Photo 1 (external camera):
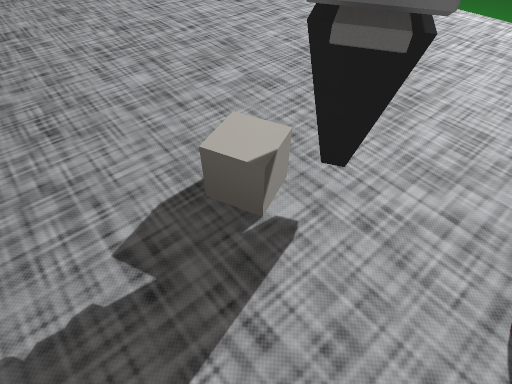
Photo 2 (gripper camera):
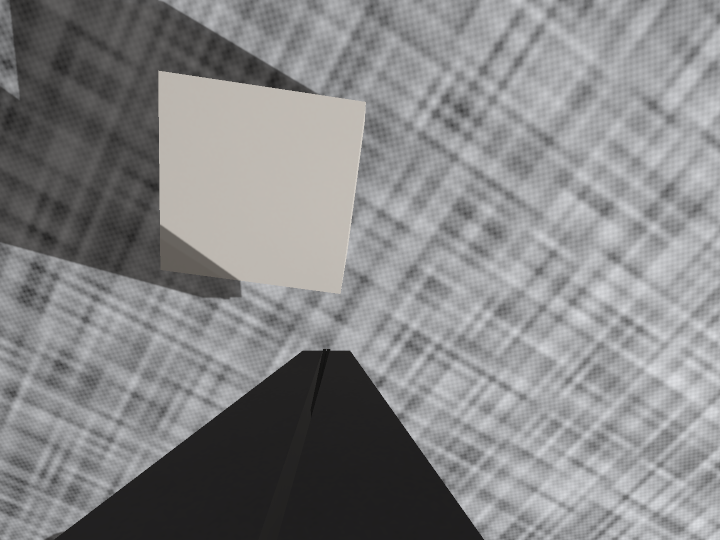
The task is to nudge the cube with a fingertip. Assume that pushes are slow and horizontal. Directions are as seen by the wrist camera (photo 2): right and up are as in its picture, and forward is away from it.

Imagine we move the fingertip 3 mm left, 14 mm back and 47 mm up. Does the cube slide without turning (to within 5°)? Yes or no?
No

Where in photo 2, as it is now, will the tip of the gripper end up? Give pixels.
(308, 187)

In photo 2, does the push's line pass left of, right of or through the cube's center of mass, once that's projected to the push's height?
Right of it

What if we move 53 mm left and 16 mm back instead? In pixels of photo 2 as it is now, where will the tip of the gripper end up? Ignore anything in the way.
(93, 388)

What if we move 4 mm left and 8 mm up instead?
(312, 342)

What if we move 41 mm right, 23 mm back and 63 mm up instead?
(513, 103)

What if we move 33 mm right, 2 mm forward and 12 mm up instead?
(447, 326)
